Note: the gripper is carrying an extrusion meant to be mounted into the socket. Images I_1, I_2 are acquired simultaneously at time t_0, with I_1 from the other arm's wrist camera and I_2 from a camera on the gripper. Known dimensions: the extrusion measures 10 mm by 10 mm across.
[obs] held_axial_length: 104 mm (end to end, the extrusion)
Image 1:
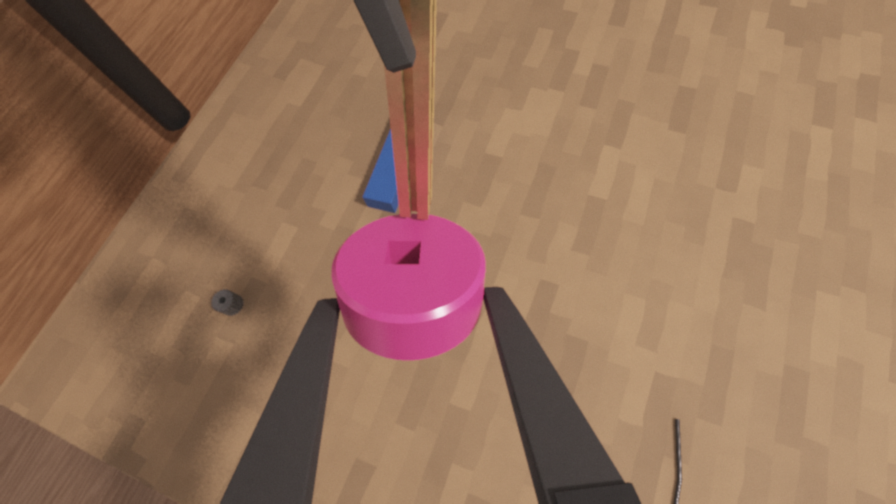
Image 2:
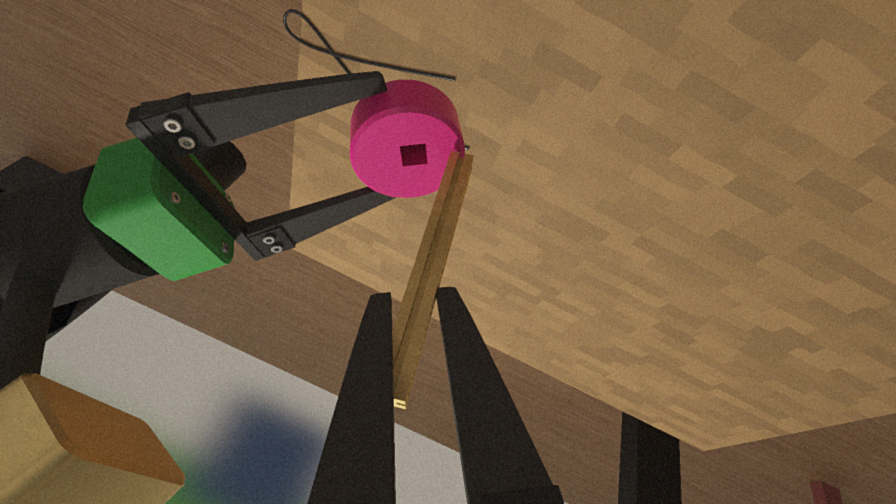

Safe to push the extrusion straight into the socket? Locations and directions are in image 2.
No. Tilt the extrusion's back end 20 degrees right, pivoting on its tip. Roll it 6 degrees counterclockwise, as seen from its back end. Shift the extrusion 19.8 mm left and 4.6 mm toward the camera. Then guide it straight in.

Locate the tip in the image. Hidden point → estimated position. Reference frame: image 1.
[416, 206]

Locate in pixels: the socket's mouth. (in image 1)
[403, 252]

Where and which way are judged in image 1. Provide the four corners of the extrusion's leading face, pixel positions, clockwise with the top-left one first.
[404, 193], [431, 196], [427, 220], [400, 216]

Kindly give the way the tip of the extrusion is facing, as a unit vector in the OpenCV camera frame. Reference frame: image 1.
[-0.05, 0.44, 0.90]

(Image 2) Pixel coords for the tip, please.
[461, 161]

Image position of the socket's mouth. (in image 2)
[414, 155]

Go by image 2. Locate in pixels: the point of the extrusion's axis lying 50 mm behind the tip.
[433, 255]

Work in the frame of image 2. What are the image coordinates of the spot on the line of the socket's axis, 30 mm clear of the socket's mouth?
[419, 205]

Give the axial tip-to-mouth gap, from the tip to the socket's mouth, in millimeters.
3.6 mm

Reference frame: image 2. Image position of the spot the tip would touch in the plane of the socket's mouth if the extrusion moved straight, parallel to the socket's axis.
[460, 156]

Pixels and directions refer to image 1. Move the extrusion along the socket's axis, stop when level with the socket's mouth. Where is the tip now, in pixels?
[416, 214]
